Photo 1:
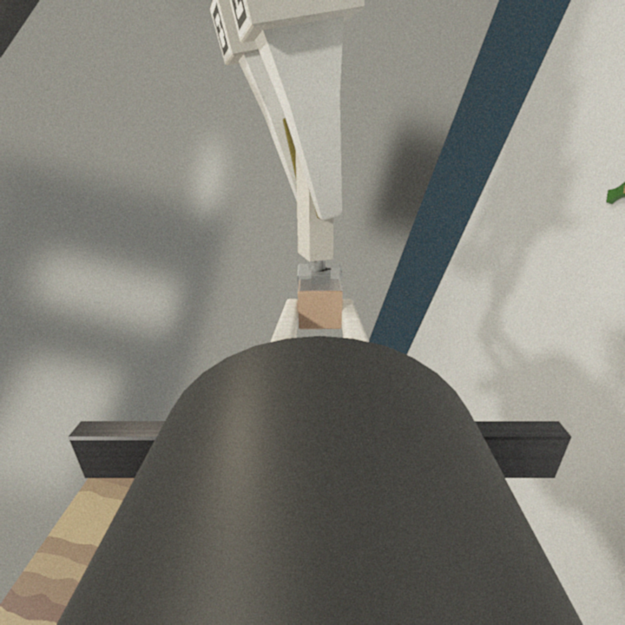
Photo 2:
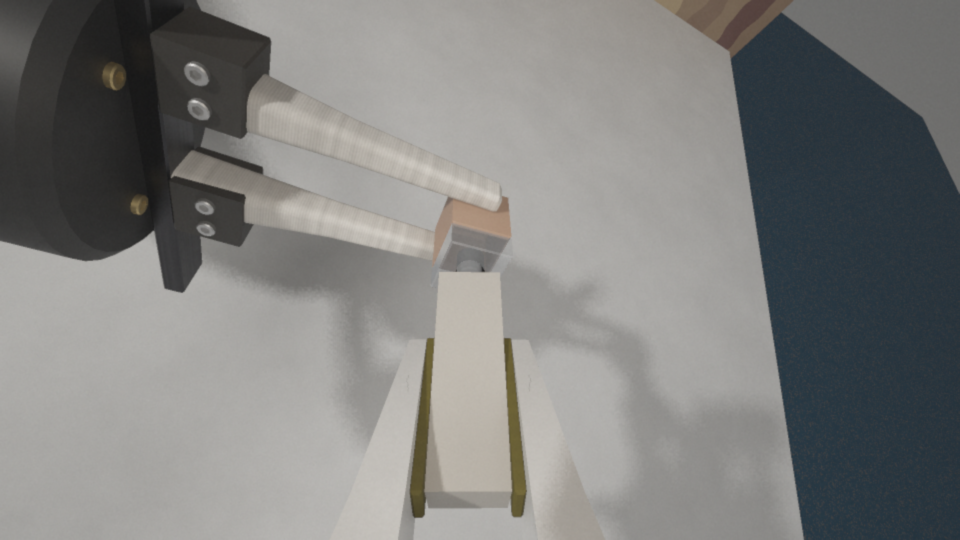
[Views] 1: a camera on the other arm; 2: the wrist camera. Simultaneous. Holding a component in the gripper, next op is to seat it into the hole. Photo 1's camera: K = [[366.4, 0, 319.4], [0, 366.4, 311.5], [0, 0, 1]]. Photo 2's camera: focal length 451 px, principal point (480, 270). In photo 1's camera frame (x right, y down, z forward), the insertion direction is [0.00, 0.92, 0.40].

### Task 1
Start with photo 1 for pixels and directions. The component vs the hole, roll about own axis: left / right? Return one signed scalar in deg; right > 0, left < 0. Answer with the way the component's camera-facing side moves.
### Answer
19
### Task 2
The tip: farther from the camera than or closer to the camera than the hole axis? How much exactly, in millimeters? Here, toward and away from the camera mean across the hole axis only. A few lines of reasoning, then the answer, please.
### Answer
Photo 1: tip at (315, 269), hole at (319, 269)
Photo 2: tip at (469, 268), hole at (470, 273)
Let g be the gap along the axis, d the offset away from photo 1's camera, and s the offset to the right in photo 1
s ≈ -1.8 mm
In photo 1 it looks -0.1 mm out along the axis: 0.96 g + 0.29 d = -0.1
In photo 2 it looks -0.2 mm across the axis (right is positive): 0.94 d - 0.35 s = -0.2
Solving: g = 0.2 mm, d = -0.9 mm
Answer: closer, 0.9 mm
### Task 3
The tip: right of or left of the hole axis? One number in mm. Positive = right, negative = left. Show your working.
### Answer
Tip at (315, 269), hole at (319, 269)
Gap along the axis ≈ 0.2 mm
Pushed straight in, it lands at (315, 269)
Its miss has a component of 4.4 px left
Scale that way ≈ 2.44 px/mm
Offset = 4.4 / 2.44 = 1.8 mm
Answer: -1.8
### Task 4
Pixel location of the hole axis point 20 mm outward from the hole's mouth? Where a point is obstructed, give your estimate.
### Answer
(319, 219)
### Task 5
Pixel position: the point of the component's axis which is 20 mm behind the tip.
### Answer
(314, 219)
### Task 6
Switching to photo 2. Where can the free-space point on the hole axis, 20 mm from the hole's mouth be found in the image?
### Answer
(470, 340)
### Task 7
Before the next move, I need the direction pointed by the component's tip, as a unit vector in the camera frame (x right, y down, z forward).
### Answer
[-0.01, -0.74, 0.67]
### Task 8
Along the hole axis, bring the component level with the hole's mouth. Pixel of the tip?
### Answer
(469, 267)
